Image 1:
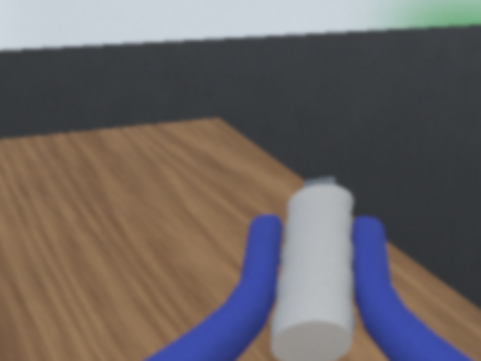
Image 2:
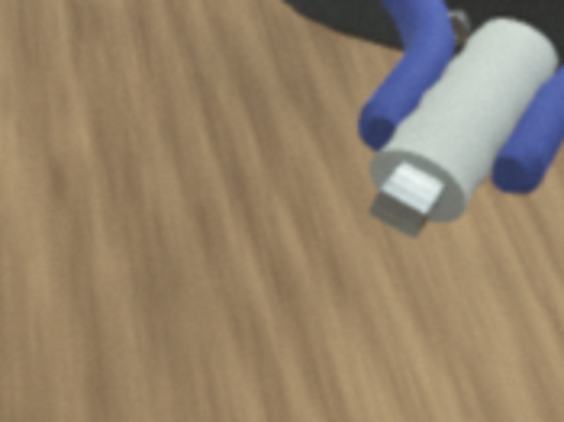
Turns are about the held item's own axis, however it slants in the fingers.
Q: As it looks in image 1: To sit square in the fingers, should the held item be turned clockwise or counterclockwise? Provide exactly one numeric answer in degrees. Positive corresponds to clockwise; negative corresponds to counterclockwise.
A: +12

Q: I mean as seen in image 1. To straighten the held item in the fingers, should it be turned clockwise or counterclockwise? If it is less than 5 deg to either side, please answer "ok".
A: clockwise
